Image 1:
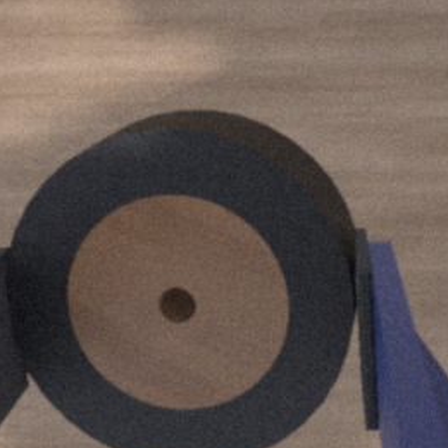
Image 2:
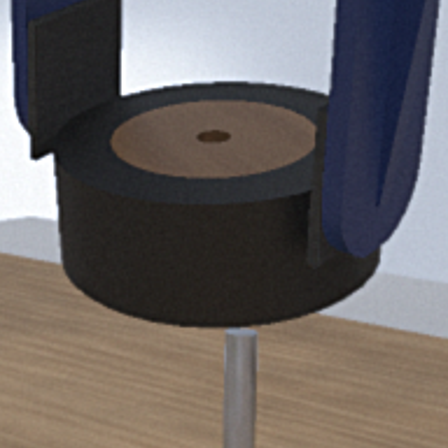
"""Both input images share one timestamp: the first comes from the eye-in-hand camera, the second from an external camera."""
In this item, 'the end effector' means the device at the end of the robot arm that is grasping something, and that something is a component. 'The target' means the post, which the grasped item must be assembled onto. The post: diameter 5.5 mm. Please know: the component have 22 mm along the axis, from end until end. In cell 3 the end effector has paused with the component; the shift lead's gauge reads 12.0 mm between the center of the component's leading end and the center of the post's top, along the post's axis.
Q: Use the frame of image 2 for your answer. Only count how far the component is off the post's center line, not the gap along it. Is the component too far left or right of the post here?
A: left
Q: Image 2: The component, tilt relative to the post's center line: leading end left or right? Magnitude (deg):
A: right, 3.1 deg
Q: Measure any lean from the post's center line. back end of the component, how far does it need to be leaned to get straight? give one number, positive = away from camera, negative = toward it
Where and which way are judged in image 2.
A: +16.9°
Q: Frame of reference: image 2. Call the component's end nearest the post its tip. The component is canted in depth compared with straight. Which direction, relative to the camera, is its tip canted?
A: Away from the camera
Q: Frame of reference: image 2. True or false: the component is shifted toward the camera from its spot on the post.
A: False
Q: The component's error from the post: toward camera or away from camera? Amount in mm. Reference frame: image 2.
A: Away from camera, 7.6 mm.
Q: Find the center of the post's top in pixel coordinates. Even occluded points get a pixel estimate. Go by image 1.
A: [267, 287]
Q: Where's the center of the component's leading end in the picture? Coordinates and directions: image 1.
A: [204, 266]
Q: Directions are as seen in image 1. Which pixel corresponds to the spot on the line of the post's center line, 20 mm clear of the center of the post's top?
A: [234, 289]
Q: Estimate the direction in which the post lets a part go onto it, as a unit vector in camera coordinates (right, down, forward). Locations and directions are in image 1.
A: [0.21, -0.02, 0.98]
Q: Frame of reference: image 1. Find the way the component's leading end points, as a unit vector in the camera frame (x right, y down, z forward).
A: [0.08, -0.29, 0.96]
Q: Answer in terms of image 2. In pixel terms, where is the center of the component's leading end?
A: [218, 252]
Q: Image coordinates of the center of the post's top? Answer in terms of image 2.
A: [241, 331]
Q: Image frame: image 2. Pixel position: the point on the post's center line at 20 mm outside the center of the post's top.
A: [244, 214]
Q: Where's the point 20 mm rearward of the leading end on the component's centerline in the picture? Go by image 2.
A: [214, 146]
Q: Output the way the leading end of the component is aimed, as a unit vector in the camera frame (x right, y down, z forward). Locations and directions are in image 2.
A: [0.09, 0.94, 0.33]
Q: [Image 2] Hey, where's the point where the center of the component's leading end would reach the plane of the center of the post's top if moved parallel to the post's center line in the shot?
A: [217, 321]
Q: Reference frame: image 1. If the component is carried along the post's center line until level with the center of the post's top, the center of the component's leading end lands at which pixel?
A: [226, 266]
